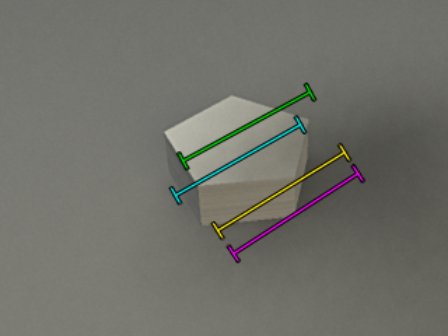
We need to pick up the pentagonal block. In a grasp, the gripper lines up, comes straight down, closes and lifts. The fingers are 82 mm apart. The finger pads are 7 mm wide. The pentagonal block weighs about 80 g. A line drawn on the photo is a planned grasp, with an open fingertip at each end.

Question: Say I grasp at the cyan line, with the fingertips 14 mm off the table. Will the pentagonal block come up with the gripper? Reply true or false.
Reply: true
